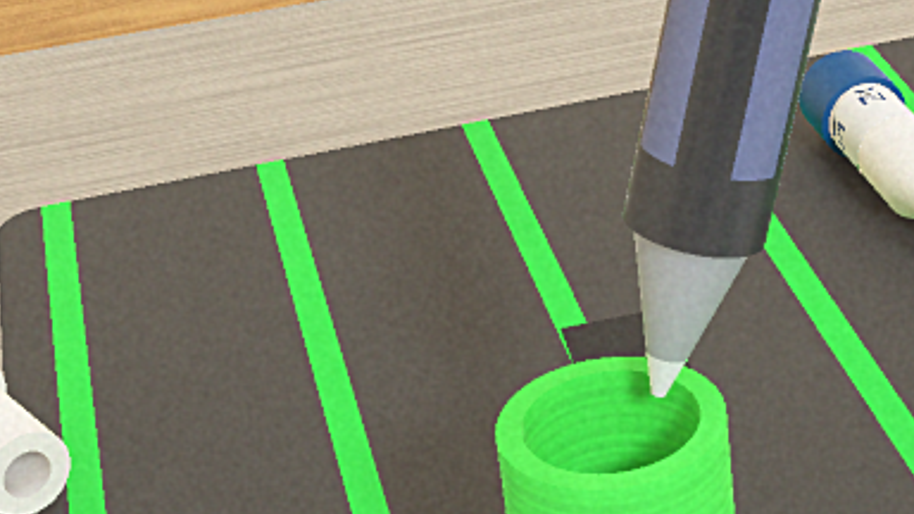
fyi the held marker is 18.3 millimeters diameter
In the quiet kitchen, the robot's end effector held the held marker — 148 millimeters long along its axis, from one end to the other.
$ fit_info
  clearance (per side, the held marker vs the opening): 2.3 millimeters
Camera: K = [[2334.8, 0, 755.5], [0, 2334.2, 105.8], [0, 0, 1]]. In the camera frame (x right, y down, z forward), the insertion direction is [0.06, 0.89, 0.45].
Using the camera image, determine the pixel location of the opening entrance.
x=611, y=420

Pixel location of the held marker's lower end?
x=658, y=393

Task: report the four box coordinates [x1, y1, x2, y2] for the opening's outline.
[521, 370, 700, 473]

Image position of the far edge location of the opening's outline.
x=606, y=371

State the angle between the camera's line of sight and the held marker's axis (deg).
65.3

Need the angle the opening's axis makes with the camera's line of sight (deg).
55.8

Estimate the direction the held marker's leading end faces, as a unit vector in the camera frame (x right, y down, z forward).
[-0.21, 0.93, 0.30]

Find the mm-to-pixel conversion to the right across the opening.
7.9

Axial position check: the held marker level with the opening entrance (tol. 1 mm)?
Yes

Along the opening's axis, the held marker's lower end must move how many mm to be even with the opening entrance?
0.4 mm

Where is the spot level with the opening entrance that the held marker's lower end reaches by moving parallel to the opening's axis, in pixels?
x=658, y=396

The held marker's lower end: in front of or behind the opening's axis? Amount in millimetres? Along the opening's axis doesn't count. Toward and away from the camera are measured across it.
4.2 mm behind

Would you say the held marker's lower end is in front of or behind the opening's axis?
Behind

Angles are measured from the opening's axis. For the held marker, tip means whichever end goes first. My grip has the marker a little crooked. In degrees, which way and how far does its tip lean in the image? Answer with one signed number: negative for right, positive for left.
16.3°

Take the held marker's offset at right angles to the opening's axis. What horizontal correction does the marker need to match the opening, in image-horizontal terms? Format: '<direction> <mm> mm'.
left 6.3 mm

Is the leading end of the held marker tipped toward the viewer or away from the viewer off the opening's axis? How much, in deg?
7.7° toward

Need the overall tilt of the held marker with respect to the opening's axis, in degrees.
18.0

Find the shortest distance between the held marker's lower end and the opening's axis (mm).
7.6
